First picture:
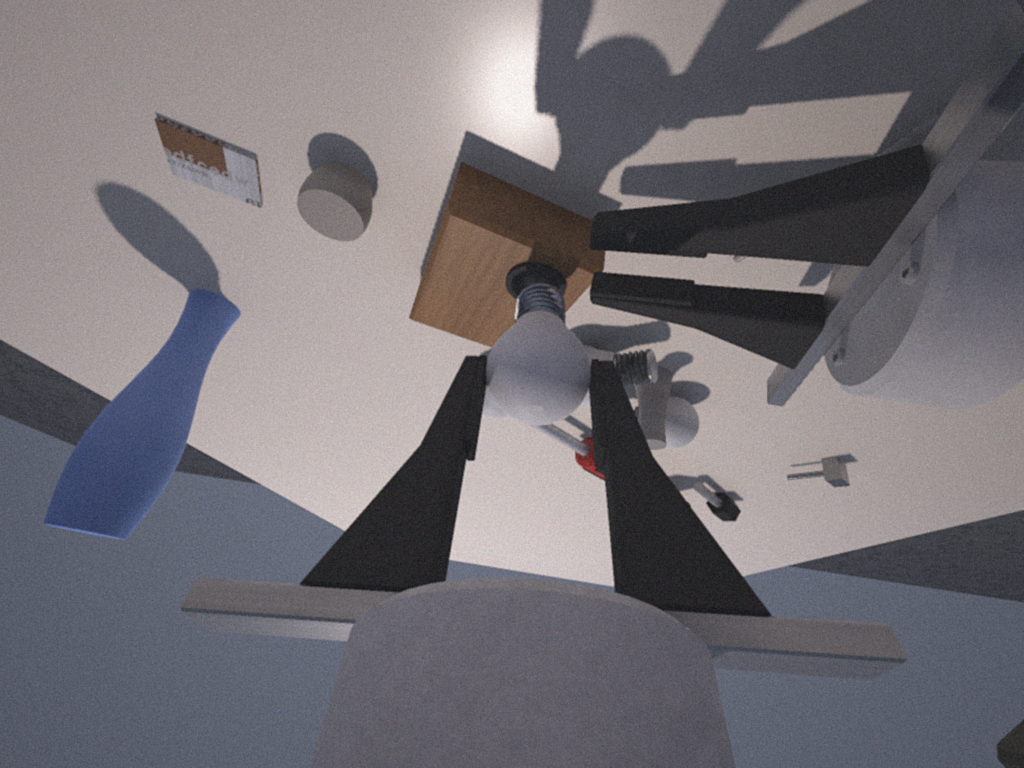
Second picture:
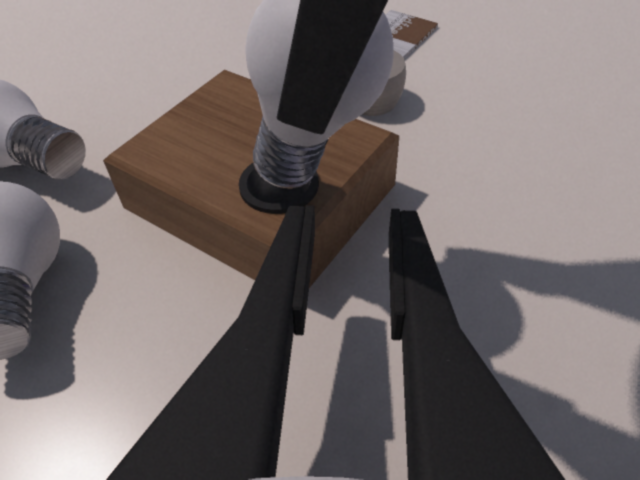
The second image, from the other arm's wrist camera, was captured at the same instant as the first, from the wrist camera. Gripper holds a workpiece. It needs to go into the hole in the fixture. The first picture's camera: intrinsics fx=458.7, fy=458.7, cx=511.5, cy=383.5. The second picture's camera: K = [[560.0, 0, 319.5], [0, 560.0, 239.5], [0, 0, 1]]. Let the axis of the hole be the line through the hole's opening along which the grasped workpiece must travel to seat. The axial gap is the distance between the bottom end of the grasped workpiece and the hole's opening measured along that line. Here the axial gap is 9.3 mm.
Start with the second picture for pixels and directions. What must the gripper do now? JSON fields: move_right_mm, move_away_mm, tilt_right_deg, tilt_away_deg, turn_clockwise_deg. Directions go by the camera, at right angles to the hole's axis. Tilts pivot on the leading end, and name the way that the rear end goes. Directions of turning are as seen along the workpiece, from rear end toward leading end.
{"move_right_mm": -2.0, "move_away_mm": 3.9, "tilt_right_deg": -16, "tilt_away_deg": 11, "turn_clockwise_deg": 0}
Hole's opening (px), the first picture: (535, 287)
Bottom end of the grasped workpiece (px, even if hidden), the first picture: (541, 302)
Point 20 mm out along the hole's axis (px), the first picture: (527, 332)
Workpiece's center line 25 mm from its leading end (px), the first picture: (539, 348)
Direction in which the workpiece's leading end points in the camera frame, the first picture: [0.07, -0.69, 0.72]
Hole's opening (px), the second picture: (278, 180)
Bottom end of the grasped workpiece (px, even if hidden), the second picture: (284, 163)
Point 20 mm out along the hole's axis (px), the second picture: (271, 121)
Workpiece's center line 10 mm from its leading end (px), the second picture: (292, 137)
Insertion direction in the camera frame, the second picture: [0.04, 0.65, 0.76]
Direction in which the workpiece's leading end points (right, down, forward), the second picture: [-0.26, 0.52, 0.82]
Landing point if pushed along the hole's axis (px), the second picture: (287, 189)
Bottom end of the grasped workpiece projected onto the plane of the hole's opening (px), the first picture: (544, 282)
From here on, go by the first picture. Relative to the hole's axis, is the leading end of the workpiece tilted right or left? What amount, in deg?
3° left
